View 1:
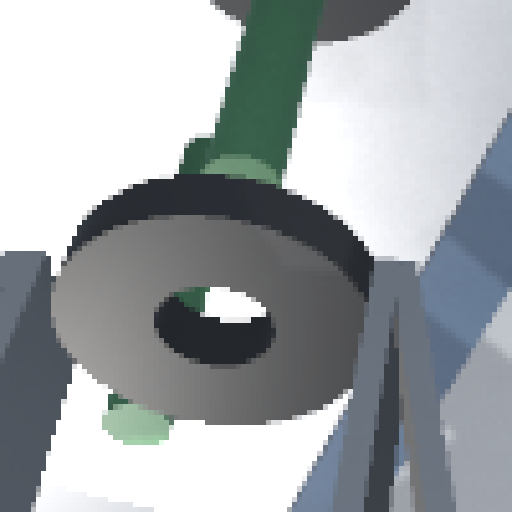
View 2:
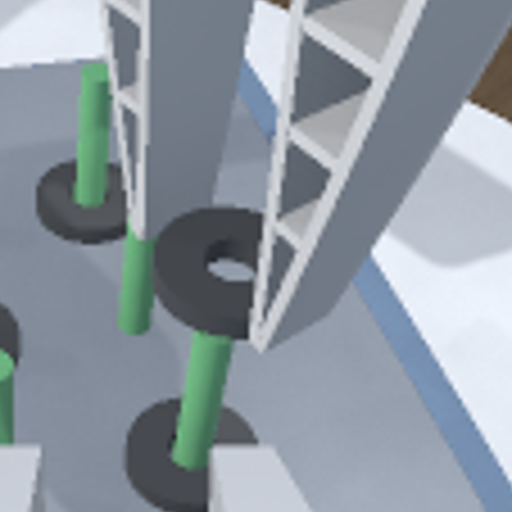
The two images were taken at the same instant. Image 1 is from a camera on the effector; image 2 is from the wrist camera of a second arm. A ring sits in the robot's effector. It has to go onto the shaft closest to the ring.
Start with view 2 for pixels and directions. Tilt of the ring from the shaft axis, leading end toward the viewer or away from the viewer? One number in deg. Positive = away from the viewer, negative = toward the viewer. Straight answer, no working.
-0.4
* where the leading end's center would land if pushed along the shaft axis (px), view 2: x=221, y=330
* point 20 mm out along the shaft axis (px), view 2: x=232, y=232
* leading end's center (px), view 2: x=230, y=281
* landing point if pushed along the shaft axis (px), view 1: x=252, y=182
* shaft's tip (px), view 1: x=240, y=184
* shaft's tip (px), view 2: x=215, y=327
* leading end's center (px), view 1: x=226, y=281
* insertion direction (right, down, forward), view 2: [-0.07, 0.77, 0.63]
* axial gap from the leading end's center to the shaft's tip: 10.7 mm
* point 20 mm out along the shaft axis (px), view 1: x=189, y=381
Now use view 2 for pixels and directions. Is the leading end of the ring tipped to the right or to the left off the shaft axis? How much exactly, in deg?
0.1° left
